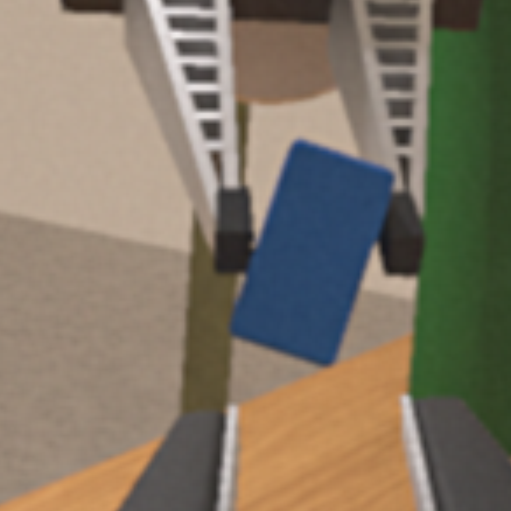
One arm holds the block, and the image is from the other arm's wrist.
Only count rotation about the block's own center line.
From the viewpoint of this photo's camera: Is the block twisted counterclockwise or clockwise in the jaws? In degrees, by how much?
18° clockwise

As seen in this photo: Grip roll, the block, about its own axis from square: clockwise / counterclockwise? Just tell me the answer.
Clockwise

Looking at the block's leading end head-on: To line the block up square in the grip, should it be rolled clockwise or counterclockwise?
Counterclockwise
